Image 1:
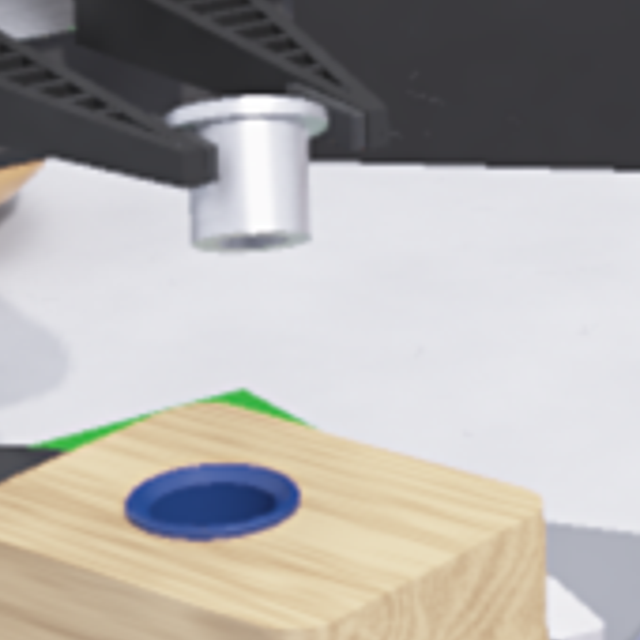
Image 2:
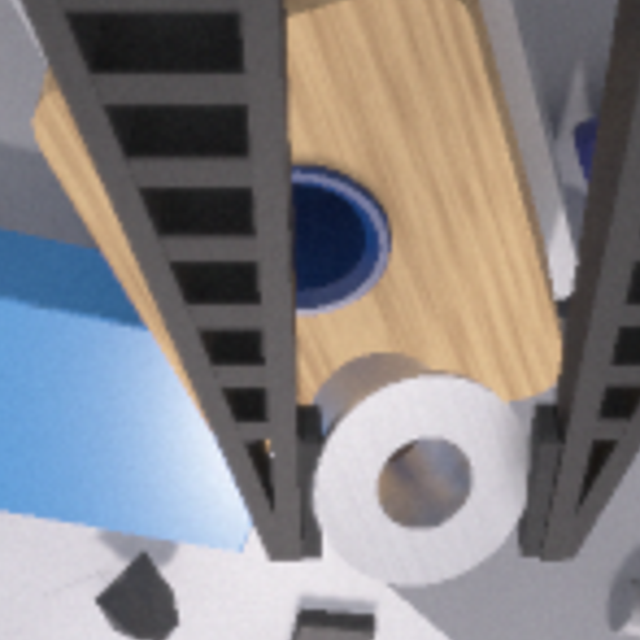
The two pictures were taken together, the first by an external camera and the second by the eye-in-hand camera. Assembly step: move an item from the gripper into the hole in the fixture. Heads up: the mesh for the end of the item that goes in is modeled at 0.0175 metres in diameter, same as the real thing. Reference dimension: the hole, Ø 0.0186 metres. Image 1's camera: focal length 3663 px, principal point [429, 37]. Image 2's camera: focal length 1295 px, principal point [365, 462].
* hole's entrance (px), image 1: [212, 495]
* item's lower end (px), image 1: [252, 242]
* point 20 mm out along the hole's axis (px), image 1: [204, 364]
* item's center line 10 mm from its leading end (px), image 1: [247, 173]
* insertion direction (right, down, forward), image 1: [0.04, 0.96, 0.27]
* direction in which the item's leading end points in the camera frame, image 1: [0.07, 0.97, -0.23]
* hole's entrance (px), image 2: [298, 248]
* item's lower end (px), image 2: [379, 423]
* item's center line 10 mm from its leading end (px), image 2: [403, 454]
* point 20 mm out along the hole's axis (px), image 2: [295, 349]
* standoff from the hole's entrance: 35.5 mm
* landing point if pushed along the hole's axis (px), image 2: [373, 232]
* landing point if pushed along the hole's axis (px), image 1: [265, 472]

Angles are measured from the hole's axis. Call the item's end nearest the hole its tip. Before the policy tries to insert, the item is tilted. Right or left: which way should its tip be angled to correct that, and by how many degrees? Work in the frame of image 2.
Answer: Right, 13.0 degrees

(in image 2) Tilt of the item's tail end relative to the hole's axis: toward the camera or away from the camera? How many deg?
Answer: 26.1° toward

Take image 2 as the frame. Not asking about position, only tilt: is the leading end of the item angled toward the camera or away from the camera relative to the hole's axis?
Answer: away

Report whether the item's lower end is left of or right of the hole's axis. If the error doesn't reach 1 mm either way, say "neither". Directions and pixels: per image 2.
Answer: right

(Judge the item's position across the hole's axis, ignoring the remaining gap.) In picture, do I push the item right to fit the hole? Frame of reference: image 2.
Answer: No

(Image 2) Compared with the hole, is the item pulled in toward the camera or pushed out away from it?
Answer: Pulled in

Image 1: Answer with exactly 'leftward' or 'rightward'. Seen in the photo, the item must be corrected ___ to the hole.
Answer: leftward

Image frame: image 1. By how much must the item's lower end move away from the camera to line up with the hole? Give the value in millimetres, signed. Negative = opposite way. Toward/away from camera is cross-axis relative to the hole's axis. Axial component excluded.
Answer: -7.1

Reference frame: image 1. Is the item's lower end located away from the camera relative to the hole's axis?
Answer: yes
